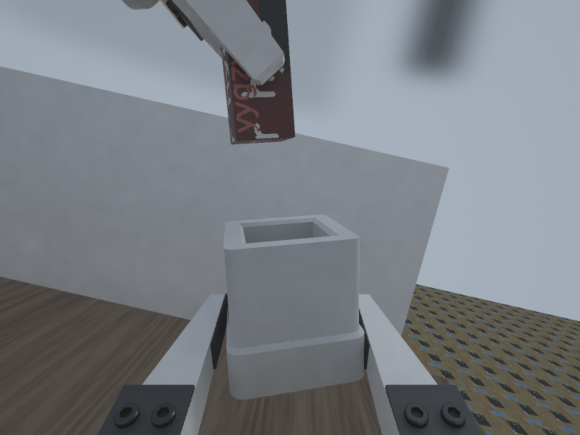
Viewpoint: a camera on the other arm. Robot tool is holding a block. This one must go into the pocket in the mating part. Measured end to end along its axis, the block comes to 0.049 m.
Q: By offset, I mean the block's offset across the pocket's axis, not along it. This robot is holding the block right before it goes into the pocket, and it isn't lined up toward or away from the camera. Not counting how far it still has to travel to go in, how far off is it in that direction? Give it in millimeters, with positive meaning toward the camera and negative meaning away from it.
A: -3 mm
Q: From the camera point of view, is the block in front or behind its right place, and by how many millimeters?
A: Behind, 3 mm
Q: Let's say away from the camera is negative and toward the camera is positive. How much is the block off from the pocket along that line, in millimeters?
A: -3 mm
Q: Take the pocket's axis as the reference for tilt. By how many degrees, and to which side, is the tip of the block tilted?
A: 2° to the right
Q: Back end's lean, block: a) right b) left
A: b
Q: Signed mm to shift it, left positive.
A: -6 mm
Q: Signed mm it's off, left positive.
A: 6 mm
